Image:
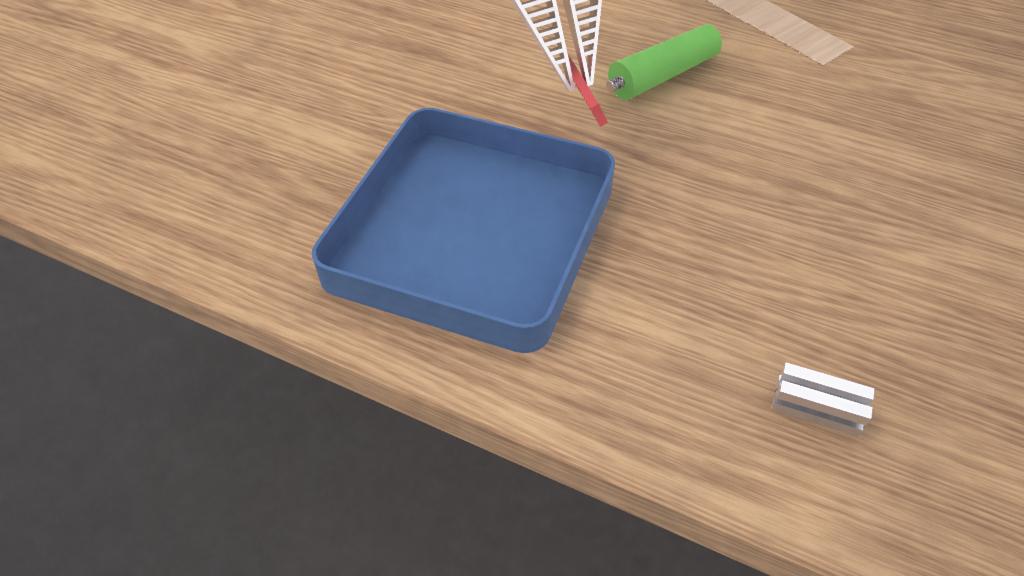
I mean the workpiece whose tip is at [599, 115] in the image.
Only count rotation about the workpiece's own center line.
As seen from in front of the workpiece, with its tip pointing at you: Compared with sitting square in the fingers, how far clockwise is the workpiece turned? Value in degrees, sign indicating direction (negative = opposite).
-16

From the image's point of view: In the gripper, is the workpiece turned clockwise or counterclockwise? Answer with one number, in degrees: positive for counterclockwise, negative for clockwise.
+16
